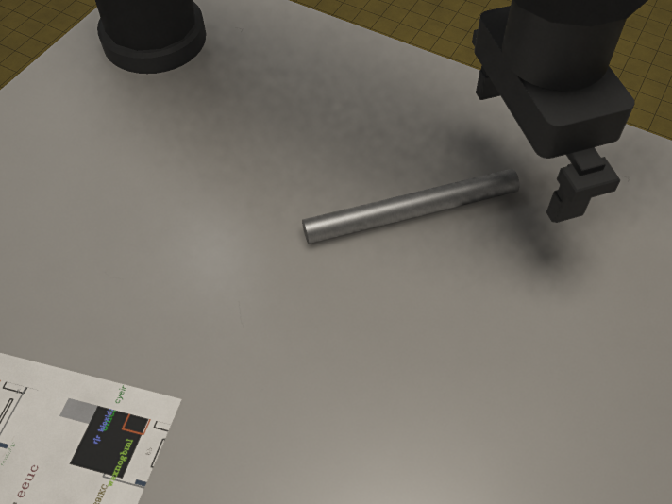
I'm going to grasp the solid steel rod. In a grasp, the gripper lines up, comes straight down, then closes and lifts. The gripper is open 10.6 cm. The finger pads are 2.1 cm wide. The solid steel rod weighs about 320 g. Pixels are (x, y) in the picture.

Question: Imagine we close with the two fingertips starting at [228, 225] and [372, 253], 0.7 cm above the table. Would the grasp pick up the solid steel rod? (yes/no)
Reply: no
